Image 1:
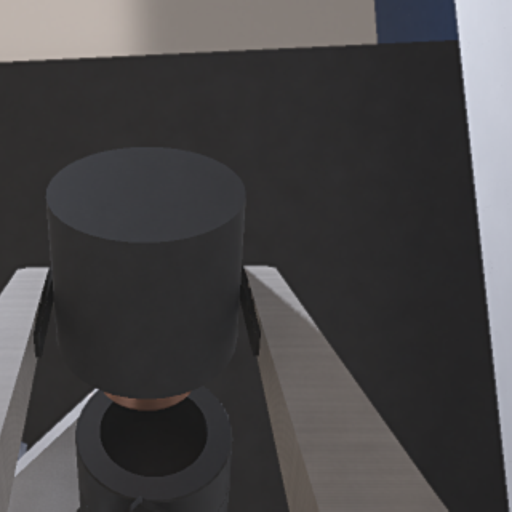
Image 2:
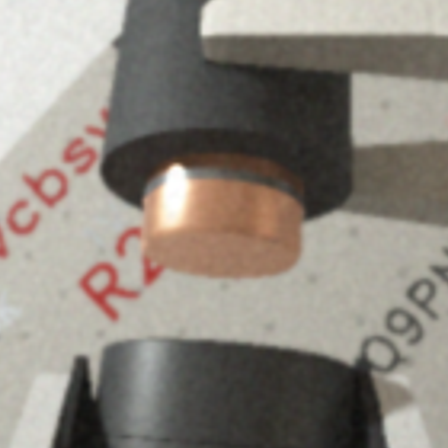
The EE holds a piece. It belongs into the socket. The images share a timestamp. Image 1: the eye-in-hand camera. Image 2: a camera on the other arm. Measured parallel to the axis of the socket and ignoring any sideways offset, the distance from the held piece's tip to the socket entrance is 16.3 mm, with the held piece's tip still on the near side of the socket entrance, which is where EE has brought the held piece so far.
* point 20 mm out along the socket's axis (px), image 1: (153, 366)
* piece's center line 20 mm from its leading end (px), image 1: (146, 302)
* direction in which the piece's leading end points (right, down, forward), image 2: [-0.07, 0.91, -0.42]

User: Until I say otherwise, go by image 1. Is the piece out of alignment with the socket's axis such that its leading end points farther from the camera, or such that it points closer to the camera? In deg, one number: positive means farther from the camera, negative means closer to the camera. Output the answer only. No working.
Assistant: -1

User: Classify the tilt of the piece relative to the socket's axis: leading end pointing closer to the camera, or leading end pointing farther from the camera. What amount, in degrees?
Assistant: 1 degree closer
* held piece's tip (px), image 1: (147, 370)
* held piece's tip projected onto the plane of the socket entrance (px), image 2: (211, 360)
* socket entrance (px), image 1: (153, 428)
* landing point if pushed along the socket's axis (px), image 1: (147, 420)

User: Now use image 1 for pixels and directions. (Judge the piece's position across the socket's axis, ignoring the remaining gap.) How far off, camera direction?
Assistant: 2.4 mm too far from the camera.

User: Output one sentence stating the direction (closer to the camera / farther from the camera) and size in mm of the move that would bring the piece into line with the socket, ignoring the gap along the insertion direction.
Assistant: Move it 2.4 mm closer to the camera.
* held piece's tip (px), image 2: (220, 258)
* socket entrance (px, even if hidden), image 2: (227, 363)
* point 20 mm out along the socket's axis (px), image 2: (237, 239)

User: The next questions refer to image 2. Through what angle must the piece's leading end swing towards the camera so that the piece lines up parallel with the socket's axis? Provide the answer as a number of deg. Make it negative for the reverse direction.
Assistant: 0

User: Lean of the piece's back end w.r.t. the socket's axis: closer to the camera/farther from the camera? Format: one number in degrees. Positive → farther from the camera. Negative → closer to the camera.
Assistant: 0

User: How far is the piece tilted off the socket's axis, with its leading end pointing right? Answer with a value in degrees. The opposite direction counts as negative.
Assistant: 1
